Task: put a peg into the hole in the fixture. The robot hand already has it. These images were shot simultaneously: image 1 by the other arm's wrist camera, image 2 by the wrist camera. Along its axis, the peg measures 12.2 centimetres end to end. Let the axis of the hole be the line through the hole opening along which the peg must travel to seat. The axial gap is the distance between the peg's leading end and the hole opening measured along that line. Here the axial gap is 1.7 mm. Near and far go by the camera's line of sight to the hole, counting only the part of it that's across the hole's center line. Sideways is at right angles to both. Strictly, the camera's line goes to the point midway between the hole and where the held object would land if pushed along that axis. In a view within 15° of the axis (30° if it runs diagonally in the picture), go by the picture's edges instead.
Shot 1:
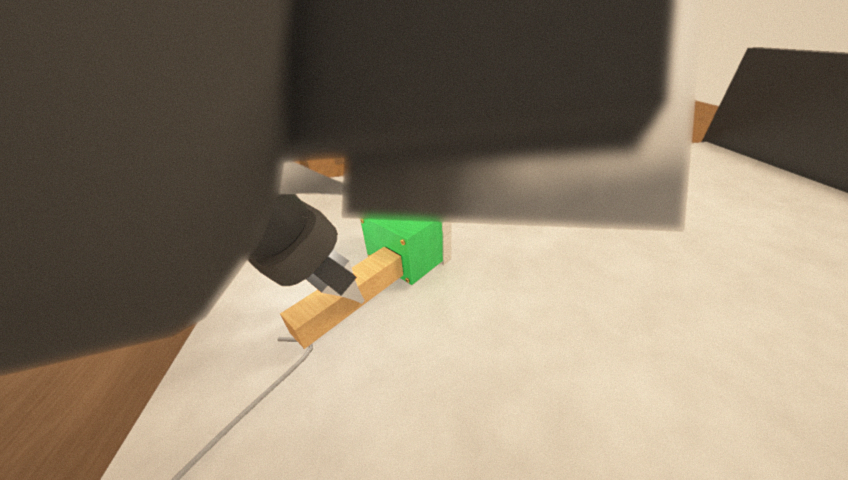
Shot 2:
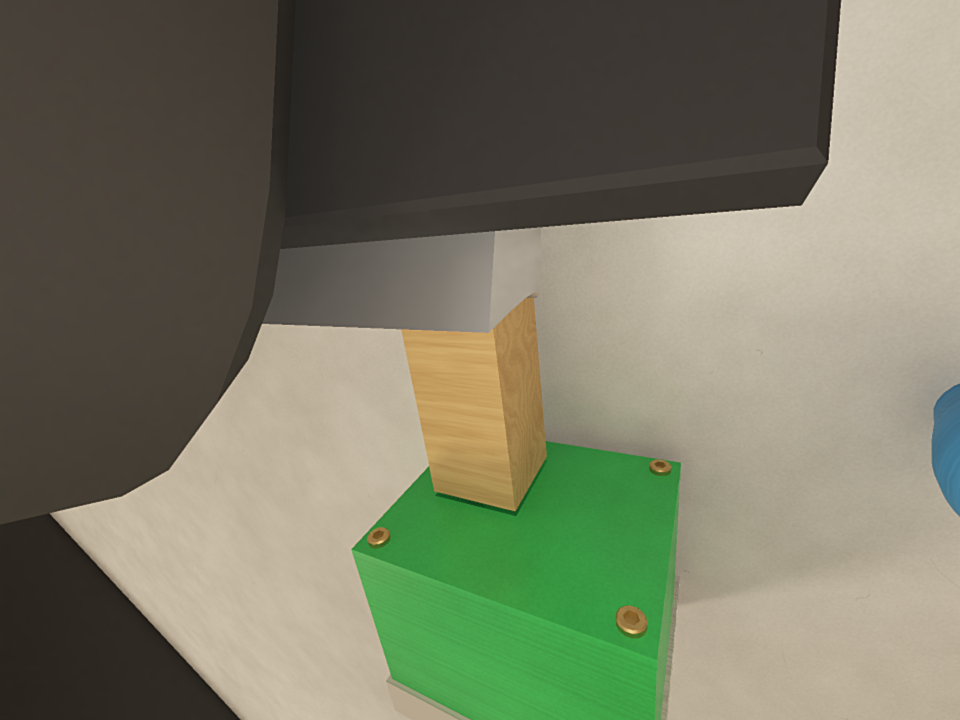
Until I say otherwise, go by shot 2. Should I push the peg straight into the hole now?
Yes. It's lined up and straight, so slide it straight in.
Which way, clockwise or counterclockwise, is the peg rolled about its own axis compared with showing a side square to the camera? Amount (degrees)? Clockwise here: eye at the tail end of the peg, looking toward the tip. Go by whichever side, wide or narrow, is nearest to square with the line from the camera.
30° clockwise
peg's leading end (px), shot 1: [393, 261]
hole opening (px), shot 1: [394, 260]
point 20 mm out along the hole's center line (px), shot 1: [381, 269]
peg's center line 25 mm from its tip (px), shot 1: [376, 272]
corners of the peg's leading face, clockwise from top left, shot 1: [383, 246], [400, 256], [403, 275], [387, 265]
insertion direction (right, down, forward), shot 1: [0.67, -0.46, 0.58]
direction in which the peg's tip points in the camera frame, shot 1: [0.67, -0.46, 0.58]
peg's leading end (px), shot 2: [492, 473]
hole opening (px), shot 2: [493, 477]
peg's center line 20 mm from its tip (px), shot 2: [484, 418]
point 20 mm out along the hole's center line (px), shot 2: [485, 423]
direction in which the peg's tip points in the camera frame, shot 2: [0.13, 0.92, 0.37]
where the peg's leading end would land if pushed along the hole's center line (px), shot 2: [493, 477]
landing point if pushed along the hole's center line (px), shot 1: [394, 260]
